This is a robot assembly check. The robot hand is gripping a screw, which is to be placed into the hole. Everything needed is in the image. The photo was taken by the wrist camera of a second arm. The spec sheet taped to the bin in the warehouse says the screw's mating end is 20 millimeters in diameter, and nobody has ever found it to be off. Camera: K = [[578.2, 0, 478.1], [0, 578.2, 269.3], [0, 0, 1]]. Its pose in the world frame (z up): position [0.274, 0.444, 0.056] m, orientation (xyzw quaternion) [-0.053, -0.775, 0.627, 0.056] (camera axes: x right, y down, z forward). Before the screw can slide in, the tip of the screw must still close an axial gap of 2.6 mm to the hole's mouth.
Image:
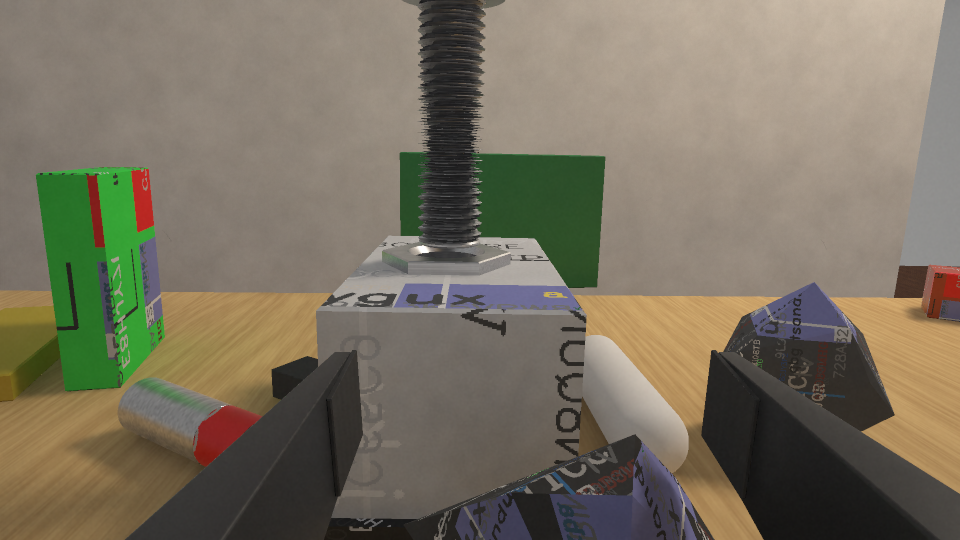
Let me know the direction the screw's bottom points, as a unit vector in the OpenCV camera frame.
[-0.02, 0.98, 0.21]
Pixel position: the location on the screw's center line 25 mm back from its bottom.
(450, 162)
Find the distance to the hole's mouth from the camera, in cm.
18.3 cm
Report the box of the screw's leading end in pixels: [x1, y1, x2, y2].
[420, 239, 478, 248]
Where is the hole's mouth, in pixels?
(446, 250)
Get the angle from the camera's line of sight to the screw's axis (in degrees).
80
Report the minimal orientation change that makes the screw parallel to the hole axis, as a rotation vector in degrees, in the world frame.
[0, 0, 0]
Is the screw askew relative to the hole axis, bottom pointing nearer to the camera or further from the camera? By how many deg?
0 degrees
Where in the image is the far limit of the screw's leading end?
(449, 239)
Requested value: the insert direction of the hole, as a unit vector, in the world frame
[0.00, 0.00, -1.00]
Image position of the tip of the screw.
(449, 243)
